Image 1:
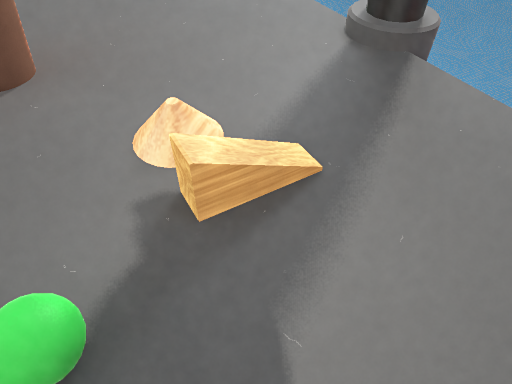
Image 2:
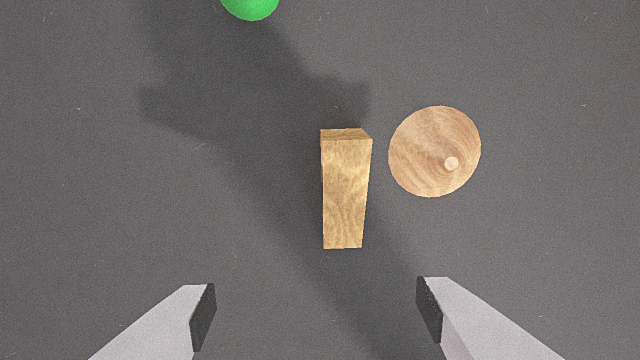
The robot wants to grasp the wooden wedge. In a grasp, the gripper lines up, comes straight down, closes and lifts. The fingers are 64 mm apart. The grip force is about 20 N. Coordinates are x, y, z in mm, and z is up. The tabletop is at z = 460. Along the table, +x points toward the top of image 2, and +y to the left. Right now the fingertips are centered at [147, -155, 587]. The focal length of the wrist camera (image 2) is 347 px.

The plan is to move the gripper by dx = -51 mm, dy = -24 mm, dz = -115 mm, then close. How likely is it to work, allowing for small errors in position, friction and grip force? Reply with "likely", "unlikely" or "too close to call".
unlikely
